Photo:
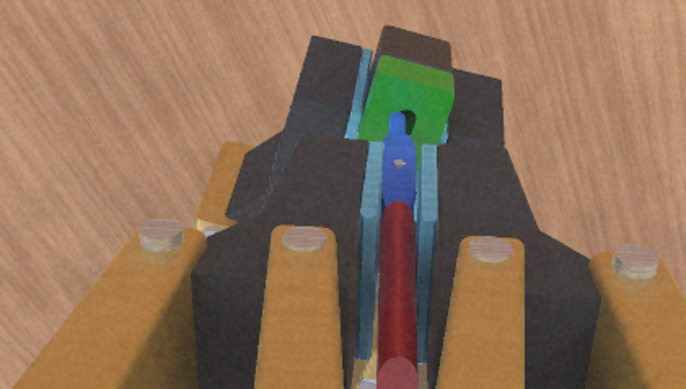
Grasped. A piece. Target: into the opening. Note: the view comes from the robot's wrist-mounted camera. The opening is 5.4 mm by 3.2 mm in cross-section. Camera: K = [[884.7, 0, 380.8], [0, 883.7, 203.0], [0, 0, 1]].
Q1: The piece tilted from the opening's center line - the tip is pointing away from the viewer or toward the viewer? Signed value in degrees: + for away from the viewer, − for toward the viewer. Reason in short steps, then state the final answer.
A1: If it were straight, the piece would be seen about 26° from end-on
It's seen about 31° from end-on
Its rear end leans 31 - 26 = 5° away from the viewer, so its tip points toward the viewer
Final answer: -5
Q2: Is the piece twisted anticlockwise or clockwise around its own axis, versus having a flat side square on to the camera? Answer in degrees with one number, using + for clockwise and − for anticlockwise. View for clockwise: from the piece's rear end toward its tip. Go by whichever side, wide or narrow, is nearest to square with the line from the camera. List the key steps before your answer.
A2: Across its tip, its midline runs from x=389, y=123 to x=404, y=124
Square to the camera, that would run from x=389, y=123 to x=405, y=123
So it's rolled about 2° clockwise
Final answer: 2
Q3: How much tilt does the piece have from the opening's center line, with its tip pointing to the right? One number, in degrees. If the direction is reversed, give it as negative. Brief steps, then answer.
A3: Tip at x=397, y=123
50 mm back along its center line: x=397, y=343
If it were straight, that would be at x=387, y=312
The difference has a component of 11.3 px to the right
At about 8.52 px/mm, that's 11.3 / 8.52 = 1.3 mm
Its rear end leans asin(1.3 / 50) = 1° that way, so its tip points to the left
Final answer: -1
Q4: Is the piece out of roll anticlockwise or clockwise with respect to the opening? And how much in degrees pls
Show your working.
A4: Across its tip, its midline runs from x=389, y=123 to x=404, y=124
Matched to the opening, that would run from x=389, y=121 to x=404, y=125
So it's rolled about 14° anticlockwise
Final answer: Anticlockwise, 14 deg
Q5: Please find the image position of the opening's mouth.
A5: x=404, y=124
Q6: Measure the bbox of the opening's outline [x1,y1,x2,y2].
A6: [392, 109, 416, 138]
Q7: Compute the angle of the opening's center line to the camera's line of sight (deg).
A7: 26 deg
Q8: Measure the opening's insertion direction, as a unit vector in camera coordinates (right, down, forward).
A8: [0.04, -0.52, 0.86]
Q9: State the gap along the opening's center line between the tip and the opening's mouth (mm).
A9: 0.4 mm
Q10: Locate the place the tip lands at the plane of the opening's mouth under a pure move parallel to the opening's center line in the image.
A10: x=397, y=122
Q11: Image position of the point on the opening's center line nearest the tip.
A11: x=404, y=125
